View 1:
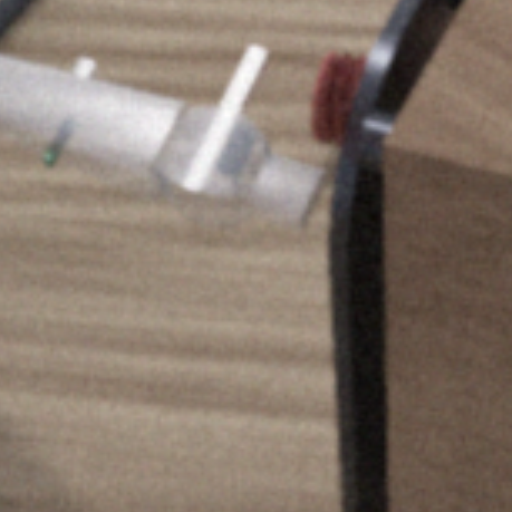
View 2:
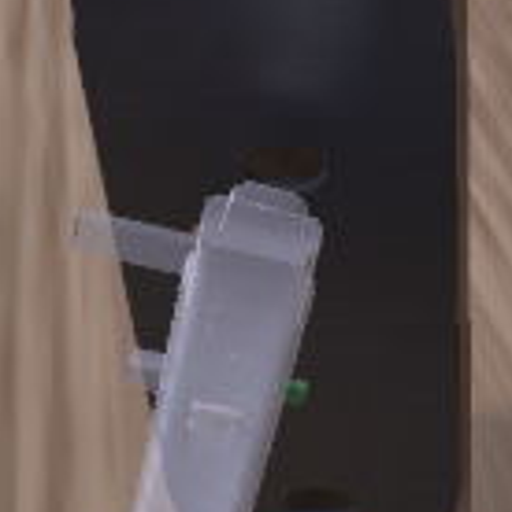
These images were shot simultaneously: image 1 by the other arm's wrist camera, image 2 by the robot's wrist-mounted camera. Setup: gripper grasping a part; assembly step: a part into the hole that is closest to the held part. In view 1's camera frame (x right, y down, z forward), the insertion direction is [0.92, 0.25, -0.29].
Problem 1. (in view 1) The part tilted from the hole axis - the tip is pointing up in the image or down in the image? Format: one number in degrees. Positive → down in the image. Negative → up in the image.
3
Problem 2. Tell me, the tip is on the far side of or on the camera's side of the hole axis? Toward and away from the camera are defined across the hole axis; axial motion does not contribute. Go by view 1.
camera's side
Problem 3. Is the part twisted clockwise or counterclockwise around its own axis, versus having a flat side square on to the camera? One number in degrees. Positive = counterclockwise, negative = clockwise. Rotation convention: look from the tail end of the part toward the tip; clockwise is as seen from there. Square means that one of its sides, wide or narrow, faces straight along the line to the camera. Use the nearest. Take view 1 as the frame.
24
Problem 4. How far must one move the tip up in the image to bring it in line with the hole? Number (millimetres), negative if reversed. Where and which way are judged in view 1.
-1.2
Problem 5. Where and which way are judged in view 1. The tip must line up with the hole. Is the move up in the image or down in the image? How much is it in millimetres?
1.2 mm down
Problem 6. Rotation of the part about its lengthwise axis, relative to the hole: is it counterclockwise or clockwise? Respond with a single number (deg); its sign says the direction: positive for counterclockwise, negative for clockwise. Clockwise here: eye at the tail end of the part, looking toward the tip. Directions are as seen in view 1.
-17
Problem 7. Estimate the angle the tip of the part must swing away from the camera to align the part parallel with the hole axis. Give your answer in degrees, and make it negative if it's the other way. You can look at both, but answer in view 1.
-5
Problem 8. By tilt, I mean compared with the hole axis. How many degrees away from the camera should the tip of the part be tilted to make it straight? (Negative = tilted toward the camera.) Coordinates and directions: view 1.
-5°
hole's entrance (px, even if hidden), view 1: x=397, y=237
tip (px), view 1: x=313, y=201
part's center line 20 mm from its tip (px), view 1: x=127, y=138
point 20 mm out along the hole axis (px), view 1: x=210, y=185
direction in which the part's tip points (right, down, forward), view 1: [0.93, 0.31, -0.20]
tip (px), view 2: x=268, y=204
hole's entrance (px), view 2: x=282, y=168
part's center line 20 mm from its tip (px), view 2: x=237, y=328
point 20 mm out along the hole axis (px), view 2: x=255, y=298
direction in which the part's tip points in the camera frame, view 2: [-0.02, -0.50, 0.86]
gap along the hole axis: 8.8 mm
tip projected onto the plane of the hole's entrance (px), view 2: x=279, y=152
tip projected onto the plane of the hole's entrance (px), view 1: x=398, y=224
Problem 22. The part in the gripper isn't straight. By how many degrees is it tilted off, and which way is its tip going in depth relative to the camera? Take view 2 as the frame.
6°, tip away from the camera
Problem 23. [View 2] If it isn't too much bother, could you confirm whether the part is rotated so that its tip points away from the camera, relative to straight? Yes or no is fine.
Yes
